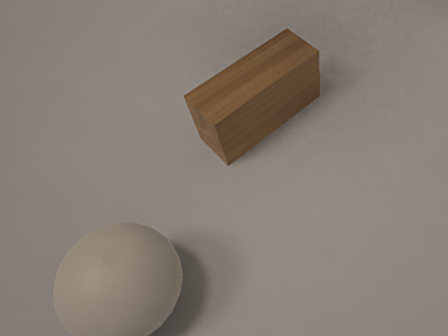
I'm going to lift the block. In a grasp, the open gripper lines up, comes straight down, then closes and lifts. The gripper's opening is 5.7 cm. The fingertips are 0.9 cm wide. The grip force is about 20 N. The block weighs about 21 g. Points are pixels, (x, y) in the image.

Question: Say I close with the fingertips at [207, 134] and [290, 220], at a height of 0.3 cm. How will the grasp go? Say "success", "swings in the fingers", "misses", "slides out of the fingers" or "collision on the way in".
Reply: collision on the way in
